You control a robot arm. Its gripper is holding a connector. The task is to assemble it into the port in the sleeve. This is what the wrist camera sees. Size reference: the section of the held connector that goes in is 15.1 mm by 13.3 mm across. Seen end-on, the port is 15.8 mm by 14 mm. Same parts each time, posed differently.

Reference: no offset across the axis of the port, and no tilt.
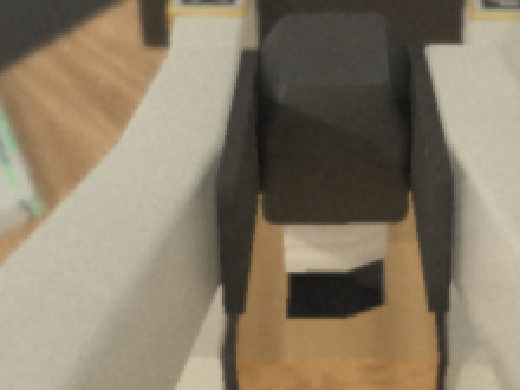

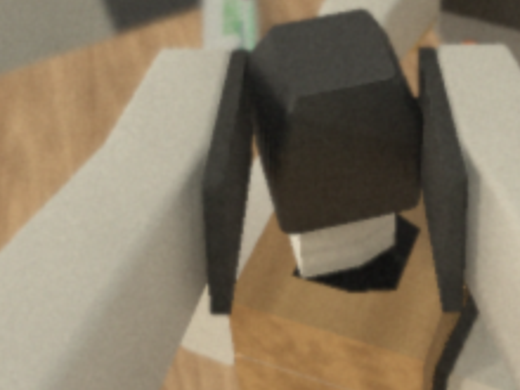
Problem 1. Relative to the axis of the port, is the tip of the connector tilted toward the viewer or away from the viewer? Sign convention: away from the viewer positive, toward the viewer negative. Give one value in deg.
0
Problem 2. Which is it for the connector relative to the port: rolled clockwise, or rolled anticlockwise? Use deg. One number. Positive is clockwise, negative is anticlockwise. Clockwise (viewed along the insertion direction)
-35
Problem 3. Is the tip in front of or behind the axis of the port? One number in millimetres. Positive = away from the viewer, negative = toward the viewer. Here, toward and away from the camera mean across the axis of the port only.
2.8
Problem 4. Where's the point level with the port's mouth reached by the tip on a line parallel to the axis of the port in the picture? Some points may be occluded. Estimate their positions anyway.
[336, 230]

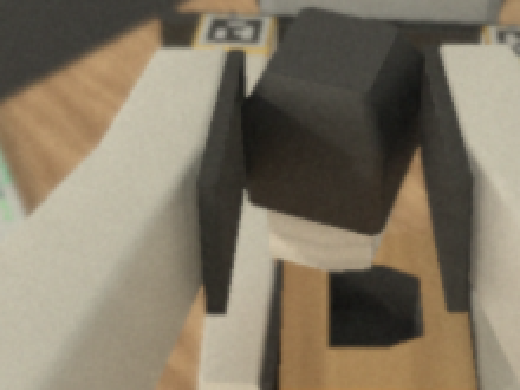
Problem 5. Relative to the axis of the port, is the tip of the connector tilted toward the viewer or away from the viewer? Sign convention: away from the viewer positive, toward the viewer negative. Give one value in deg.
2
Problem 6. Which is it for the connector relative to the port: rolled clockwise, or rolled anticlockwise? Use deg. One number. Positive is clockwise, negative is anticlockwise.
20
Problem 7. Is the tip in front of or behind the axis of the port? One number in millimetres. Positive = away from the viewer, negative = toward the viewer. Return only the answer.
-0.7
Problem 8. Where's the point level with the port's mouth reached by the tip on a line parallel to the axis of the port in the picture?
[332, 305]

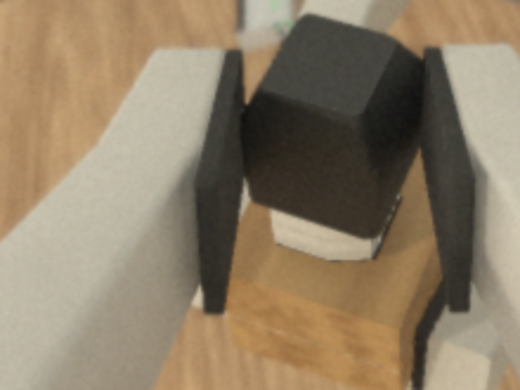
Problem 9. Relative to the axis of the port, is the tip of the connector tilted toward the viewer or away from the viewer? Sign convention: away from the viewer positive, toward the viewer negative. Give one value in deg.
1
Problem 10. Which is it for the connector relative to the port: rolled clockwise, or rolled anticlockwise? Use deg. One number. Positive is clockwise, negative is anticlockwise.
1
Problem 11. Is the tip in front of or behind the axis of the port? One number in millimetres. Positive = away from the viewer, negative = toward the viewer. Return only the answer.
-1.5
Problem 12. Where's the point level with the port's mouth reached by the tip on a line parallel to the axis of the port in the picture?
[341, 223]

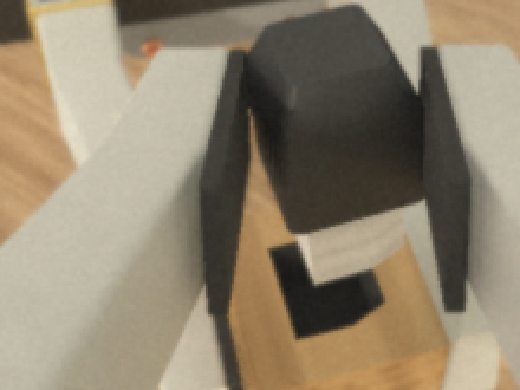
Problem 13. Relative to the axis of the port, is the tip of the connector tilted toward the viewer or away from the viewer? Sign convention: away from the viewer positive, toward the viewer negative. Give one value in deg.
-9
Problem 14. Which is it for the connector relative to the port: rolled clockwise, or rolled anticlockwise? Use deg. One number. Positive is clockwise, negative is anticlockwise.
0
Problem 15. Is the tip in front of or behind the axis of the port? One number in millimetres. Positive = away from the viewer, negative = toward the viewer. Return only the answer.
0.6
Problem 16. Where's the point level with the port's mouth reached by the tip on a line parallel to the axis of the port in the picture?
[343, 279]

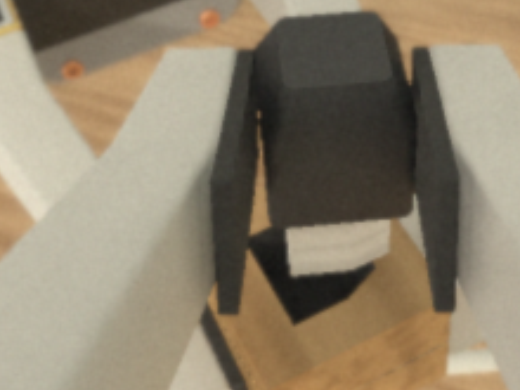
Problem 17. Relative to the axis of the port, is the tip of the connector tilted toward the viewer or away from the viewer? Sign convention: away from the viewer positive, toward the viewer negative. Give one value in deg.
-7
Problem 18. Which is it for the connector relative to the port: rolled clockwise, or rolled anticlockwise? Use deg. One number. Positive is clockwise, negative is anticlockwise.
22
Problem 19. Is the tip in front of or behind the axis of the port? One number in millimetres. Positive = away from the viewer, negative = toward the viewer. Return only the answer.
2.5
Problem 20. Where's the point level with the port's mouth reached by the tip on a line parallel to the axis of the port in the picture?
[336, 242]

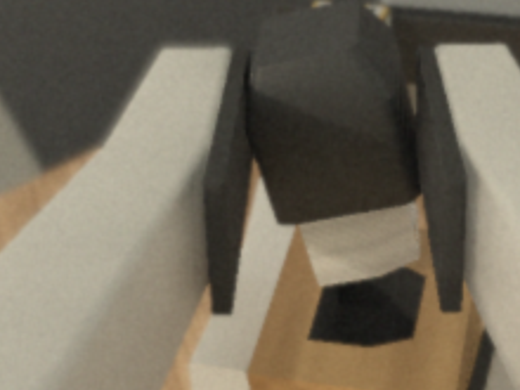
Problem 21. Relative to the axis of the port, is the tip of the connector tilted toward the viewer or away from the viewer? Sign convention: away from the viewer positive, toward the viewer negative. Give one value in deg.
-9
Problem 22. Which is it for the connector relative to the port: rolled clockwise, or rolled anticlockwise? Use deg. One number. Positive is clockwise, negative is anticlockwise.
-12
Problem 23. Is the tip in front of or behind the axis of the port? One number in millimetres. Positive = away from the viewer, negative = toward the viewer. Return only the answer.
2.5
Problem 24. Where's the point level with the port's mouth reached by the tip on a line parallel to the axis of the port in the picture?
[374, 286]
